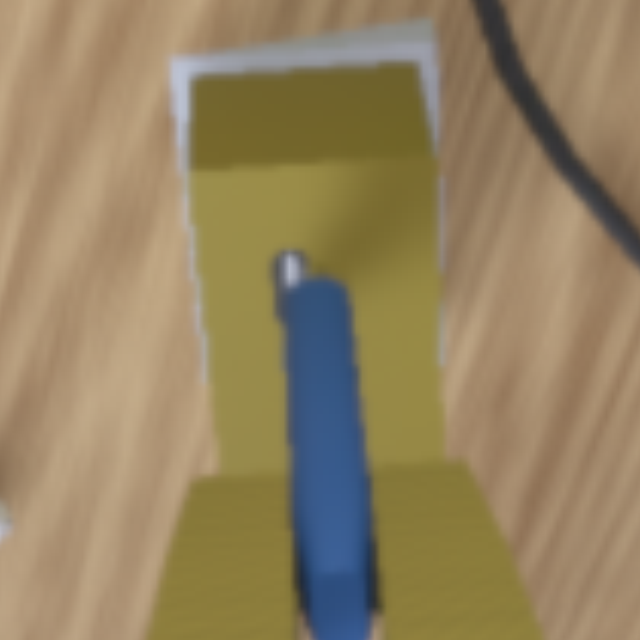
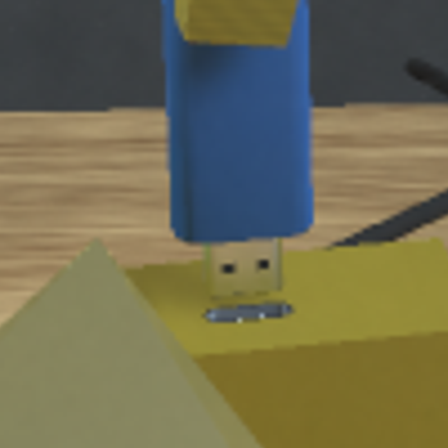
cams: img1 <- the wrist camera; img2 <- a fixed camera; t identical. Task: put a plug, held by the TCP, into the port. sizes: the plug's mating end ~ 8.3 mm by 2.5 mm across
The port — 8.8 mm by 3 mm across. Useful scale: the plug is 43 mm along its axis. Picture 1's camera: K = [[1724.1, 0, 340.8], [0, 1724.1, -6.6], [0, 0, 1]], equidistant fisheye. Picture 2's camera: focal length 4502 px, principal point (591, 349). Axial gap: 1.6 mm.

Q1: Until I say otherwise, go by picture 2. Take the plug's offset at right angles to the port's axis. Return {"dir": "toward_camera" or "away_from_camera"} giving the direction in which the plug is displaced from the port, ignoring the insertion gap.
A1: {"dir": "away_from_camera"}
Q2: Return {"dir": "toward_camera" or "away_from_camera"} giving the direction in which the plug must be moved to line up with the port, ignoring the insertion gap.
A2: {"dir": "toward_camera"}
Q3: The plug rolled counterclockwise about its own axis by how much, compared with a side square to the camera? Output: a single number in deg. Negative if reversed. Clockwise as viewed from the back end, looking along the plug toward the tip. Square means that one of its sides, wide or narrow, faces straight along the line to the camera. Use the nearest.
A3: 9
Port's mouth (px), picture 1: (292, 290)
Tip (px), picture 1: (316, 297)
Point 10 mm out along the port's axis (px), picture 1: (295, 352)
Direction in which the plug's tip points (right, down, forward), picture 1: [-0.05, -0.42, 0.91]
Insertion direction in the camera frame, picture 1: [-0.05, -0.42, 0.91]
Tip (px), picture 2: (244, 290)
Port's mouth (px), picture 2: (249, 312)
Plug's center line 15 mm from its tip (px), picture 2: (240, 159)
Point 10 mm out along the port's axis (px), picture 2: (246, 225)
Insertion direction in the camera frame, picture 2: [0.00, 0.90, 0.44]
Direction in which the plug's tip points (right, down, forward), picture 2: [0.00, 0.90, 0.44]
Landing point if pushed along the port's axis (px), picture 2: (245, 303)
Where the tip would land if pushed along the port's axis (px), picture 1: (315, 287)
